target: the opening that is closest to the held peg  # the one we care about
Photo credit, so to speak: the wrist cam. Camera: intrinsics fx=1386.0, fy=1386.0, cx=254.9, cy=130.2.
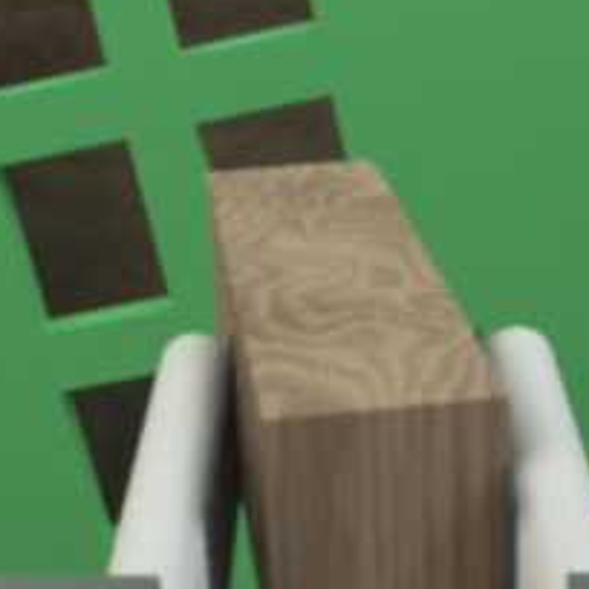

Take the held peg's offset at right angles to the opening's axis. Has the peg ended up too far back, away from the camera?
No

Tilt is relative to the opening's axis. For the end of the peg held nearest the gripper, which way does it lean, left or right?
right

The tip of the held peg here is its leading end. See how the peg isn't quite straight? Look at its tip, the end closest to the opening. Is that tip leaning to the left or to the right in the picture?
Left

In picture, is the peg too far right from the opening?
Yes

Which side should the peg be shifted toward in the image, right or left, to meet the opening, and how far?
Left, 1.4 mm

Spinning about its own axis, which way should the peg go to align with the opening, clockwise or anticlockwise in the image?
It should go anticlockwise.

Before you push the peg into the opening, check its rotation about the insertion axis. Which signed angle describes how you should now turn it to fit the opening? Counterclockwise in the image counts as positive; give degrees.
+10°
